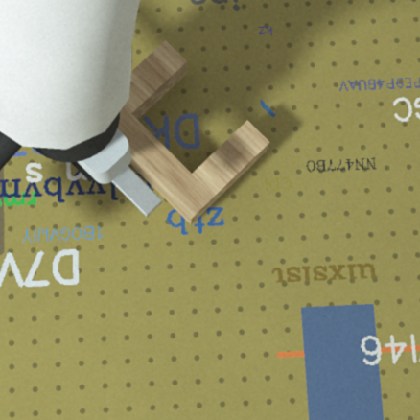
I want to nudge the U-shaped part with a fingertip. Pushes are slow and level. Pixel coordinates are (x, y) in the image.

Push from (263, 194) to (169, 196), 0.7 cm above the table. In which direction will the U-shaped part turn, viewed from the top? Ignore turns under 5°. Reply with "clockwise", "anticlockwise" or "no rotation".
clockwise
